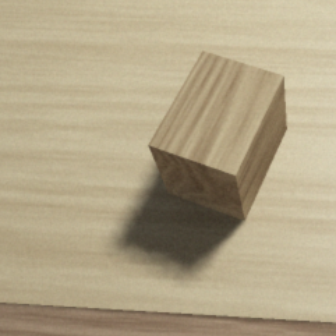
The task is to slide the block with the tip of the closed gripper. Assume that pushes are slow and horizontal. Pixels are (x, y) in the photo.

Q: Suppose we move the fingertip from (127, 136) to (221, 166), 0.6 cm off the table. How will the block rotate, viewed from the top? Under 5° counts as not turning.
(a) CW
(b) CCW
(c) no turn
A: b
